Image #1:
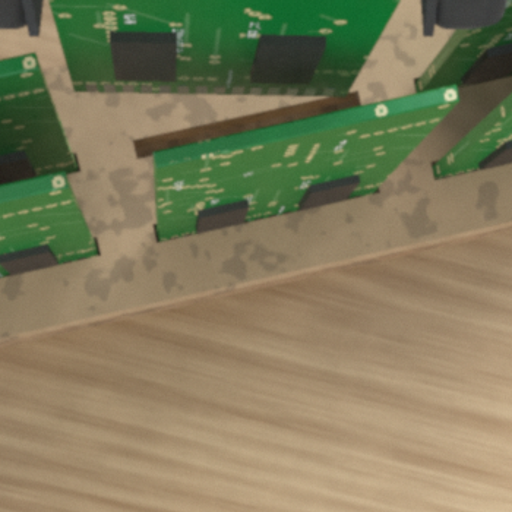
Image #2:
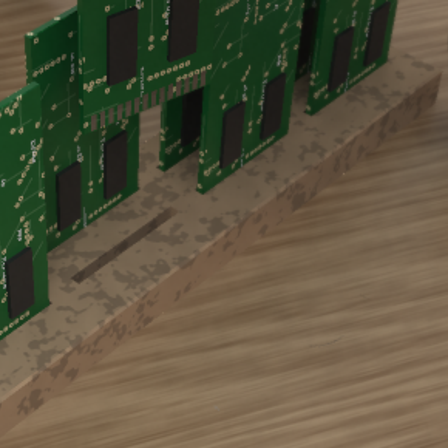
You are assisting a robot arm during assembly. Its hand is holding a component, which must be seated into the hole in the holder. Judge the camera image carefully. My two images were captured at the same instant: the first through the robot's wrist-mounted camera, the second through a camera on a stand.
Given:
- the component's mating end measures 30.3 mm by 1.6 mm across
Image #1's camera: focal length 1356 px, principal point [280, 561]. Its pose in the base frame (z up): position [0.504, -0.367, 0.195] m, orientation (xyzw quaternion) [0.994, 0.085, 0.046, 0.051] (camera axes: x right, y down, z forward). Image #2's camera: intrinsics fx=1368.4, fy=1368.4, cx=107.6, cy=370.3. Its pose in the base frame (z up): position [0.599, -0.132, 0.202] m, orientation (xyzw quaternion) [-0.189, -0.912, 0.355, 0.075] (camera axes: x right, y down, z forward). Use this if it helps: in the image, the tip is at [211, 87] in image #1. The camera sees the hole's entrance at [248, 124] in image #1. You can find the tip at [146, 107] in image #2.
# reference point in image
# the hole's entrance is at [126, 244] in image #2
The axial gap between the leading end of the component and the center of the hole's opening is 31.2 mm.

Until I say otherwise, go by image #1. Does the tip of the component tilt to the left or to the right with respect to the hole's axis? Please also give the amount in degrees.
0 degrees
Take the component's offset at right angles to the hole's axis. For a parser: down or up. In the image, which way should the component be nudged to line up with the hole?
up
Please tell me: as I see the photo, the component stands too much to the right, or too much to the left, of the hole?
Too much to the left
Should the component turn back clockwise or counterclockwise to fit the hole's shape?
counterclockwise
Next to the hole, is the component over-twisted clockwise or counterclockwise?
clockwise
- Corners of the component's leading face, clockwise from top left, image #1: [74, 77], [345, 82], [345, 97], [74, 92]
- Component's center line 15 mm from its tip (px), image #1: [216, 52]
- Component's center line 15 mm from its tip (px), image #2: [148, 42]
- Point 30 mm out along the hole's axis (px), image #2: [128, 129]
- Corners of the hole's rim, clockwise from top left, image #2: [70, 278], [170, 206], [179, 211], [78, 284]
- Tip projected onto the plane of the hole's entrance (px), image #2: [142, 227]
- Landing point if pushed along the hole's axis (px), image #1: [203, 142]
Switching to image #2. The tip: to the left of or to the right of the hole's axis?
Right
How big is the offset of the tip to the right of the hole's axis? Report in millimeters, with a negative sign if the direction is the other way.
3.5
